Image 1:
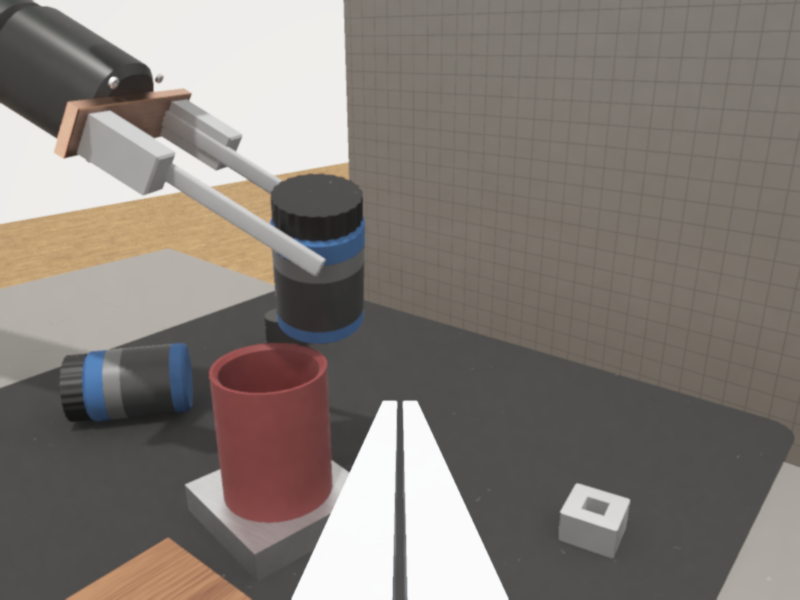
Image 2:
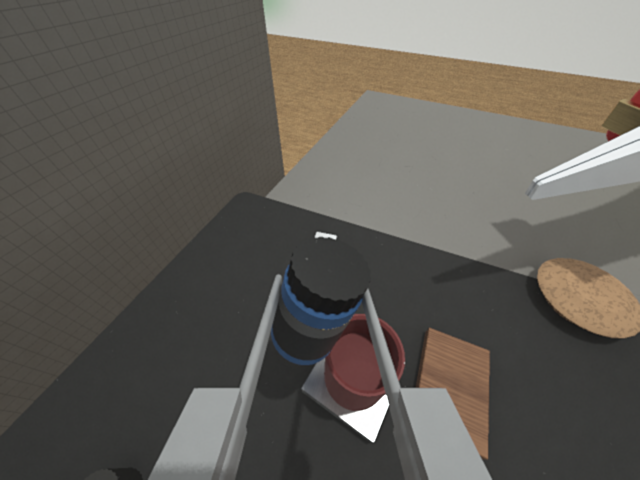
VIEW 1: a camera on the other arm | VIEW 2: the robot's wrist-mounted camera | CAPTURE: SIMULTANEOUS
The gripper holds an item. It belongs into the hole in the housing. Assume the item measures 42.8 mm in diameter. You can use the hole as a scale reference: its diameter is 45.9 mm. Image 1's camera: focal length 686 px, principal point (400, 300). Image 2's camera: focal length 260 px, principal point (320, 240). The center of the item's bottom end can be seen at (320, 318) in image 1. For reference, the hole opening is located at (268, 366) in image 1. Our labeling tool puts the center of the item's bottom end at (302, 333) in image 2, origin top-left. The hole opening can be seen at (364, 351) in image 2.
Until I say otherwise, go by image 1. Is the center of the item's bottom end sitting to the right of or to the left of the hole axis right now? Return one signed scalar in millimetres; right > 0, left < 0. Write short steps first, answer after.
Bottom at (320, 318), hole at (268, 366)
Gap along the axis ≈ 8.1 mm
Pushed straight in, it lands at (321, 333)
Its miss has a component of 54.4 px right
Scale that way ≈ 2.11 px/mm
Offset = 54.4 / 2.11 = 25.8 mm
Answer: 25.8
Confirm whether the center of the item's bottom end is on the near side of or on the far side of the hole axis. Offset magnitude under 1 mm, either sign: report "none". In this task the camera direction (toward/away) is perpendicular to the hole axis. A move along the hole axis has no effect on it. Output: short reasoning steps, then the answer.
Image 1: bottom at (320, 318), hole at (268, 366)
Image 2: bottom at (302, 333), hole at (364, 351)
Let g be the gap along the axis, d the offset away from image 1's camera, and s the offset to the right in image 1
s ≈ 25.8 mm
In image 1 it looks 21.3 mm out along the axis: 0.9 g + 0.43 d - 0.02 s = 21.3
In image 2 it looks -8.3 mm out along the axis: 0.33 g - 0.76 d + 0.56 s = -8.3
Solving: g = 8.2 mm, d = 33.5 mm
Answer: far side
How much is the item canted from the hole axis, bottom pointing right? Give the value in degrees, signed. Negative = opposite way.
0
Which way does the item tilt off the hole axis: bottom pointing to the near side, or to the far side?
far side
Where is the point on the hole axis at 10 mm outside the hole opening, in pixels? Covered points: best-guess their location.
(267, 346)
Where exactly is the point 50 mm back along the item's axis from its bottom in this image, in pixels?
(318, 233)
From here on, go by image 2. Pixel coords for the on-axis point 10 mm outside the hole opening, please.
(366, 346)
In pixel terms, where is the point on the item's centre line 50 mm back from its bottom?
(321, 289)
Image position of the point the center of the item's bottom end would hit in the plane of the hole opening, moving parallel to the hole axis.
(303, 337)
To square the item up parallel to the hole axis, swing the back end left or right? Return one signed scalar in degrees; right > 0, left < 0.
-13
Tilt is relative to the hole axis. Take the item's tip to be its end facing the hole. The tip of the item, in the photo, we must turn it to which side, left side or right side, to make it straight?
right
